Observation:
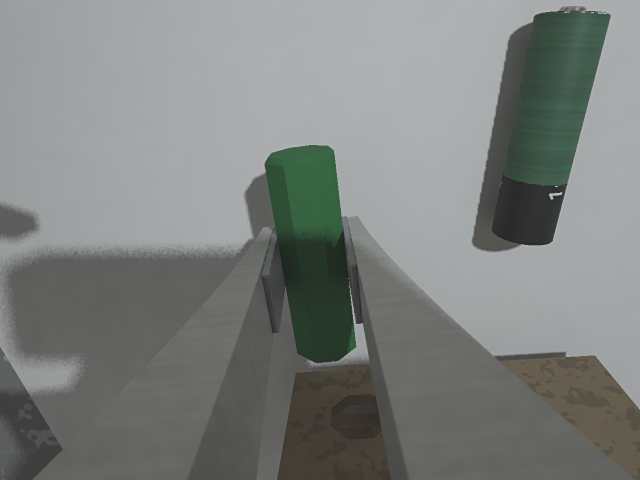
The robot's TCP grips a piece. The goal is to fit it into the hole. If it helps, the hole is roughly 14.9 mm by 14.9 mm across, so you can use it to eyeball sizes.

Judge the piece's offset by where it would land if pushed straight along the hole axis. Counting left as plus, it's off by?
6 mm
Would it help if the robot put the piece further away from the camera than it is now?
No
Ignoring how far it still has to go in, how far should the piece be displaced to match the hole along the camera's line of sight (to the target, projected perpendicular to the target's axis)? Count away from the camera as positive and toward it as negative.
-5 mm
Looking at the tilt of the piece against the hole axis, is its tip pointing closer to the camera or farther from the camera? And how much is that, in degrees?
0 degrees
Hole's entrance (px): (360, 415)
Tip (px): (327, 346)
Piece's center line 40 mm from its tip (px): (305, 192)
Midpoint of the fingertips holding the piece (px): (313, 244)
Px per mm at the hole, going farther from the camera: 3.0
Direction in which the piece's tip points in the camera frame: [0.13, 0.92, 0.37]
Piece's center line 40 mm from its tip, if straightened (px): (305, 192)
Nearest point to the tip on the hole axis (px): (353, 356)
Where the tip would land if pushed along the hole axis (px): (335, 403)
